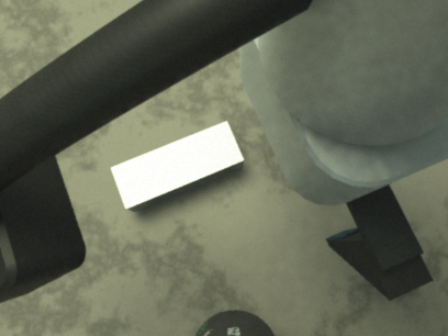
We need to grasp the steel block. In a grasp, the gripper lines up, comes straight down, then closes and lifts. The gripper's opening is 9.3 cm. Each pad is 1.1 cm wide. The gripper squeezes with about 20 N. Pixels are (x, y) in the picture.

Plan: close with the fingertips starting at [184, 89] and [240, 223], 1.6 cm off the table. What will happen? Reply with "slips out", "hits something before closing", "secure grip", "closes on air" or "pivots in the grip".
secure grip
